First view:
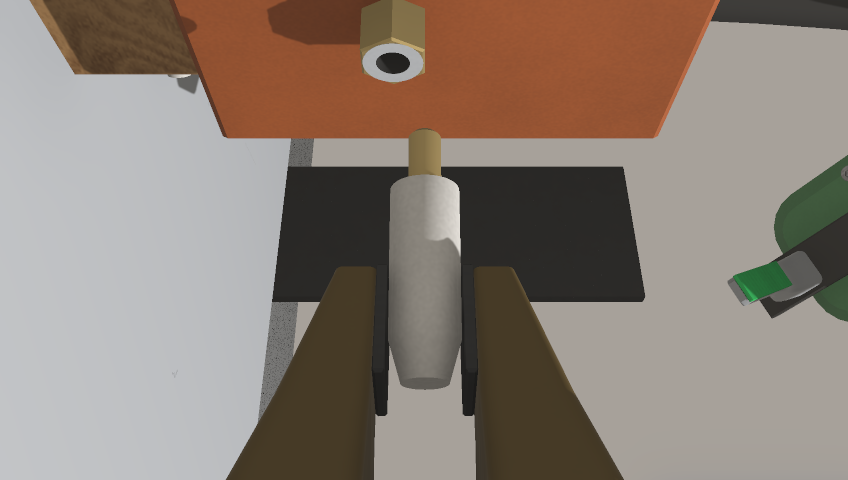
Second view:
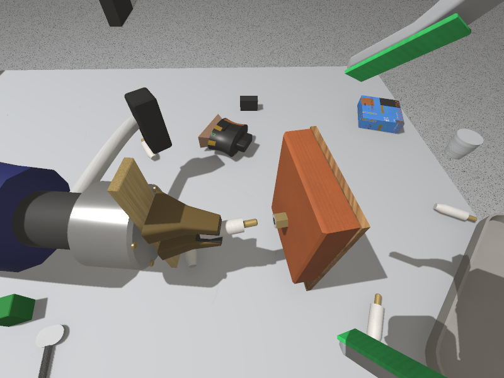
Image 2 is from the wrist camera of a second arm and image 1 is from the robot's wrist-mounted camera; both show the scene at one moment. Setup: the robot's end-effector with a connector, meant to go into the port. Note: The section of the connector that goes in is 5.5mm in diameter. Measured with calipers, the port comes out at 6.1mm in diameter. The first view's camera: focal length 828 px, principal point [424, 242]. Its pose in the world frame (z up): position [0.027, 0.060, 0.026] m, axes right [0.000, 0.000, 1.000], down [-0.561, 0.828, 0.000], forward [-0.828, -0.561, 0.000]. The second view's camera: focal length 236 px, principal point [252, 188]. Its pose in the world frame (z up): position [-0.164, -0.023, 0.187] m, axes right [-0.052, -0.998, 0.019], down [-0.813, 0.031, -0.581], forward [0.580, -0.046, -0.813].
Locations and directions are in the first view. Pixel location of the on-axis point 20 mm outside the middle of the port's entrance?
[390, 159]
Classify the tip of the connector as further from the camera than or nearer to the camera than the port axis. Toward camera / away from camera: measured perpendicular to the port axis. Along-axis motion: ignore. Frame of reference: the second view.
nearer
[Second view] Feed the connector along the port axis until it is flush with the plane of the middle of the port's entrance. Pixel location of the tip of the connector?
[275, 218]
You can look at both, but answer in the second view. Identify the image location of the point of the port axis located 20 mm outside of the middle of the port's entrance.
[249, 225]
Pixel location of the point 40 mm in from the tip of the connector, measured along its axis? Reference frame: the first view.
[425, 361]
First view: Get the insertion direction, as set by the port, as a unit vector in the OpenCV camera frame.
[0.00, -0.90, 0.44]
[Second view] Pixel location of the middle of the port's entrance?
[274, 221]
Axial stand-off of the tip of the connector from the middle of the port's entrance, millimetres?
14 mm
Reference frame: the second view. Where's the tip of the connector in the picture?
[257, 221]
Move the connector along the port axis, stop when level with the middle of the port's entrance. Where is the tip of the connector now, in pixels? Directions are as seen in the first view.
[424, 66]
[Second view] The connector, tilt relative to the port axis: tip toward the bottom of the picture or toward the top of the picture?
up
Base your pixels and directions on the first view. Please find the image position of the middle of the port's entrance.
[392, 63]
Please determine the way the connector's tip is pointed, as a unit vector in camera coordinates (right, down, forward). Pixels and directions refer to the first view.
[0.00, -0.91, 0.41]
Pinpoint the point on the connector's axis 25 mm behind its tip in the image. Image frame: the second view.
[224, 228]
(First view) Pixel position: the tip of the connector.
[424, 133]
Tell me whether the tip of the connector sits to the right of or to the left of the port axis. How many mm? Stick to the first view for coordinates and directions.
right, 6 mm
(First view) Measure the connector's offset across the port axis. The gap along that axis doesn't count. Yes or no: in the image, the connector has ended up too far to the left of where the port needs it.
No
